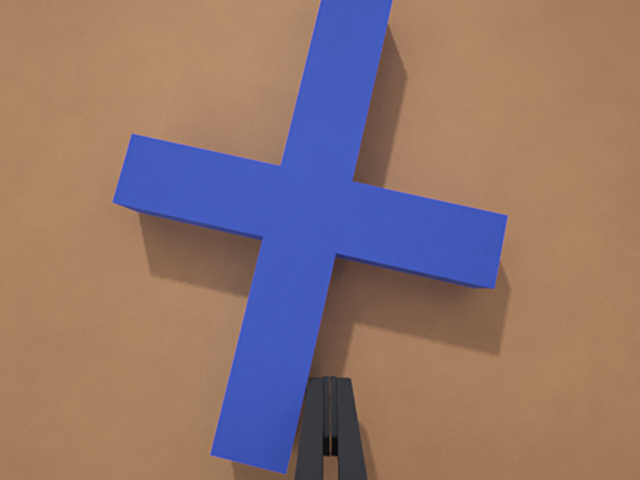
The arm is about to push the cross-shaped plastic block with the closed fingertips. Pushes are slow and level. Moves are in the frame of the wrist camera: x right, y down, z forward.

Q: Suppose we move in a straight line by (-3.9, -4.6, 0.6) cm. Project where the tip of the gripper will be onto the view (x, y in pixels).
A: (213, 241)

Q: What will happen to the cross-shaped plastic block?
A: It slides, and turns clockwise by about 35° (seen from above).
